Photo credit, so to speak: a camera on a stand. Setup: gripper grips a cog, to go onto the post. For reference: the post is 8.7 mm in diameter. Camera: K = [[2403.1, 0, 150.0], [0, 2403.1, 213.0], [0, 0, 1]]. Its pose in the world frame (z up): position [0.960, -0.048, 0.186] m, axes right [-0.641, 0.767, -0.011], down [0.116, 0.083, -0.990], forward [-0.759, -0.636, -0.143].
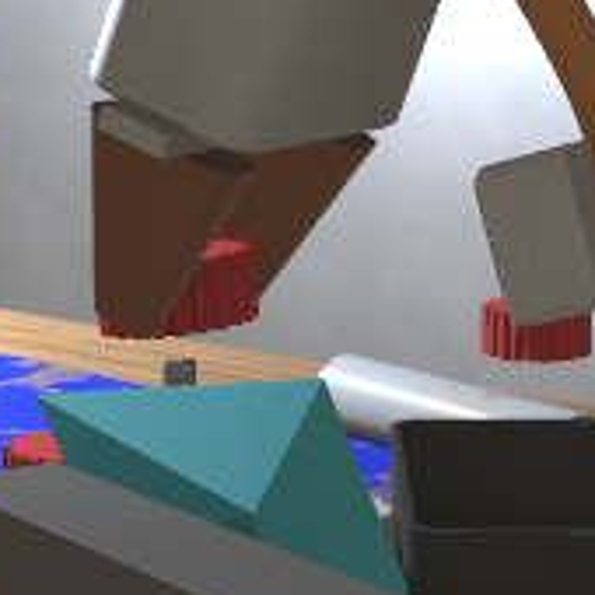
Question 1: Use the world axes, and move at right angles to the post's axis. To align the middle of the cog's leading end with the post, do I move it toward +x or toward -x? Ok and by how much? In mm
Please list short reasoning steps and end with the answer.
Move to the right ≈ -0.3 mm, along [-0.63, 0.77, 0.00]
Move away from the viewer ≈ 0.2 mm, along [-0.77, -0.63, 0.00]
x: -0.3 × -0.63 + 0.2 × -0.77 = 0.0 mm
=> 0.0 mm
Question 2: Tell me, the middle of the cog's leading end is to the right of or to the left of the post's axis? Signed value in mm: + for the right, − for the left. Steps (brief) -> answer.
Bottom at (179, 323), post at (178, 361)
Gap along the axis ≈ 10.1 mm
Pushed straight on, it lands at (180, 361)
Its miss has a component of 1.3 px to the right
Scale that way ≈ 3.86 px/mm
Offset = 1.3 / 3.86 = 0.3 mm
=> 0.3
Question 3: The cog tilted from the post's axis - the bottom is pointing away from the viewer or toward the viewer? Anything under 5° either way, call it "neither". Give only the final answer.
neither
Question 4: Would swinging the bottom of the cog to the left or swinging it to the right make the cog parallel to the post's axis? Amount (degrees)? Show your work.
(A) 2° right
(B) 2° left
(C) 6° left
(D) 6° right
Bottom at (179, 323)
10 mm back along its center line: (175, 285)
If it were straight, that would be at (179, 285)
The difference has a component of 4.3 px to the left
At about 3.88 px/mm, that's 4.3 / 3.88 = 1.1 mm
Its top leans asin(1.1 / 10) = 6° that way, so its bottom points to the right
=> C
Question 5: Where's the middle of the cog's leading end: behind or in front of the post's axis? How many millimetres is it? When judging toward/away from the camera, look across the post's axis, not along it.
Can't tell exactly from this view: somewhere between 15.0 mm in front and 4.0 mm behind. I'd look again from closer, or from another side.
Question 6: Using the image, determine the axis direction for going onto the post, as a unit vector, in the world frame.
[0.00, 0.00, -1.00]
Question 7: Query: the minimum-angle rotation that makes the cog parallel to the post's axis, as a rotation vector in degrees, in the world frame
[-6, -3, 0]
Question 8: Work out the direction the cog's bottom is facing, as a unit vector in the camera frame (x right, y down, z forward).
[0.12, 0.99, 0.12]
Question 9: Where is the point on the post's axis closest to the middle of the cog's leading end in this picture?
(178, 323)
